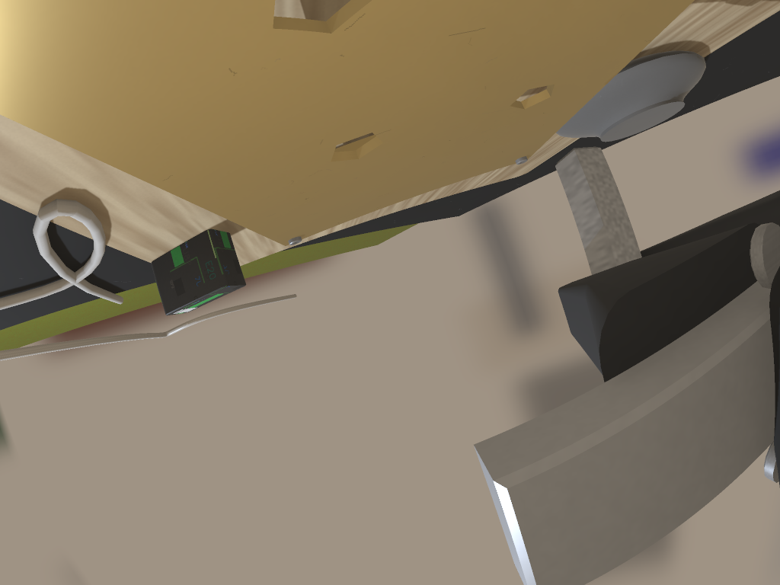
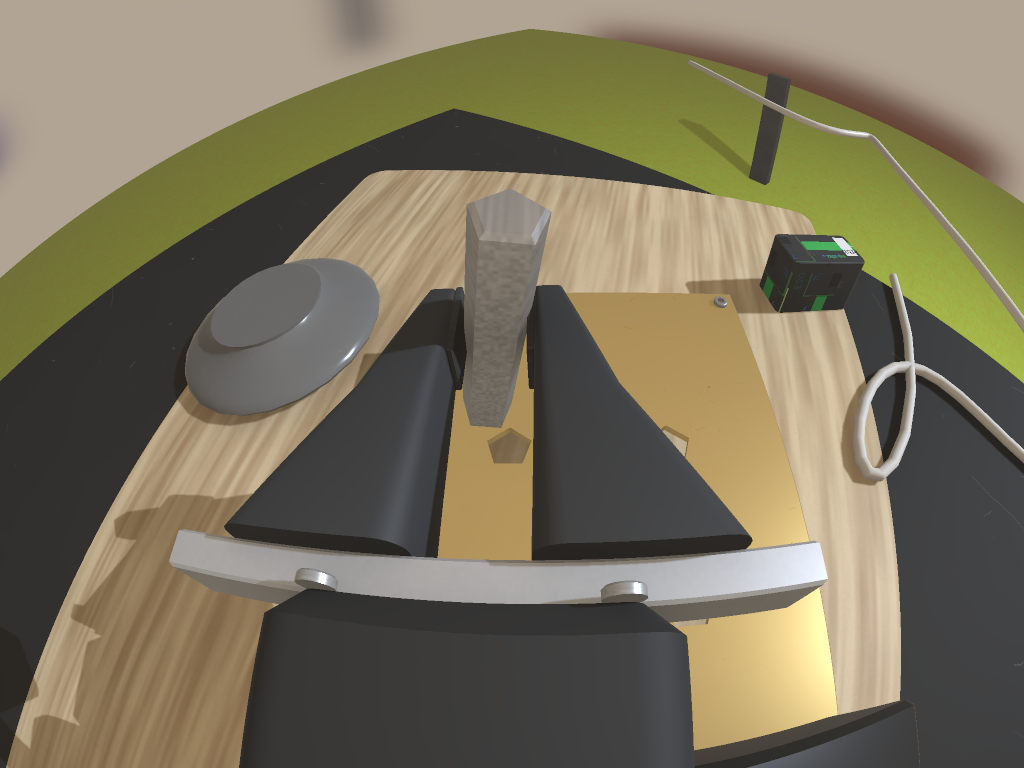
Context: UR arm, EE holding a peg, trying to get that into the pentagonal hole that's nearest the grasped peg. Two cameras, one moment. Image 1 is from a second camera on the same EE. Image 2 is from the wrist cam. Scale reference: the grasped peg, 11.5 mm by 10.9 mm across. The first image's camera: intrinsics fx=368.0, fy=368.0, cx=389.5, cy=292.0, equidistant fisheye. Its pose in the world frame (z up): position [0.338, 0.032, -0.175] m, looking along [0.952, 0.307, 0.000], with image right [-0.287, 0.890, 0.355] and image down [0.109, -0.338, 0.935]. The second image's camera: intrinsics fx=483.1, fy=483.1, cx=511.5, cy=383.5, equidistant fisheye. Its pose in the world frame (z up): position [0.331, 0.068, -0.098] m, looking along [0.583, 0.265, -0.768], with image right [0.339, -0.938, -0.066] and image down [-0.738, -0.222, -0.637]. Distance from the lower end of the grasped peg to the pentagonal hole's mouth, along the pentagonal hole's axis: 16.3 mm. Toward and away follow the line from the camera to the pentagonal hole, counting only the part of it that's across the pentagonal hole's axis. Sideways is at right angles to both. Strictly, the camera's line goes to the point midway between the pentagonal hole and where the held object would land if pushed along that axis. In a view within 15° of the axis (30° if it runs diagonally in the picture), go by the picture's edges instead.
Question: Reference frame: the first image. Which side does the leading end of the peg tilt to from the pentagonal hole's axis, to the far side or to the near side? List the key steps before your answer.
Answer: If it were straight, the peg would be seen about 81° from end-on
It's seen about 67° from end-on
Its back end leans 81 - 67 = 14° to the near side, so its leading end points to the far side
So: far side
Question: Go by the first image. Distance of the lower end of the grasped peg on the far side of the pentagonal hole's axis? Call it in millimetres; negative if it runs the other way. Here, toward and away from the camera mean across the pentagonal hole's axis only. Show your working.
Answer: The first image: leading end at (577, 156), pentagonal hole at (533, 97)
The second image: leading end at (486, 409), pentagonal hole at (508, 446)
Let g be the gap along the axis, d the offset away from the first image's camera, and s the offset to the right in the first image
s ≈ 3.2 mm
In the first image it looks 16.2 mm out along the axis: 0.94 g + 0.33 d - 0.01 s = 16.2
In the second image it looks 9.5 mm out along the axis: 0.54 g + 0.76 d - 0.36 s = 9.5
Solving: g = 16.5 mm, d = 2.3 mm
So: +2.3
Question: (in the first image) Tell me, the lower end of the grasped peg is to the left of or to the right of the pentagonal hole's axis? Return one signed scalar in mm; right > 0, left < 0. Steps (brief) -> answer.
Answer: Leading end at (577, 156), pentagonal hole at (533, 97)
Gap along the axis ≈ 16.3 mm
Pushed straight in, it lands at (547, 94)
Its miss has a component of 13.1 px right
Scale that way ≈ 4.1 px/mm
Offset = 13.1 / 4.1 = 3.2 mm
So: +3.2
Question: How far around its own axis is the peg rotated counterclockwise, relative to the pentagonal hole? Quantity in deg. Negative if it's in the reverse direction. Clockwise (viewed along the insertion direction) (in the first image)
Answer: 0
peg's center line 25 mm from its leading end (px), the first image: (615, 261)
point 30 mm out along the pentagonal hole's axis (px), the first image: (588, 217)
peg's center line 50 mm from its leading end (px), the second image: (503, 263)
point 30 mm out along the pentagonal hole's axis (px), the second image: (498, 371)
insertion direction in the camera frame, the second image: [0.07, 0.64, 0.77]
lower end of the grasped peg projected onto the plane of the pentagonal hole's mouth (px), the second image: (493, 446)
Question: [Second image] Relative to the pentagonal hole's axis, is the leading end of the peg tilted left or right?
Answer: left
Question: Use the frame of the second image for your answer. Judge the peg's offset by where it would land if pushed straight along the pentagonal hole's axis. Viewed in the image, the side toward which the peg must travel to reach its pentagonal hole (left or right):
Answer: Right
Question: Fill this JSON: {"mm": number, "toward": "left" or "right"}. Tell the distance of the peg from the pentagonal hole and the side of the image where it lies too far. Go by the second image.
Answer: {"mm": 3.9, "toward": "left"}
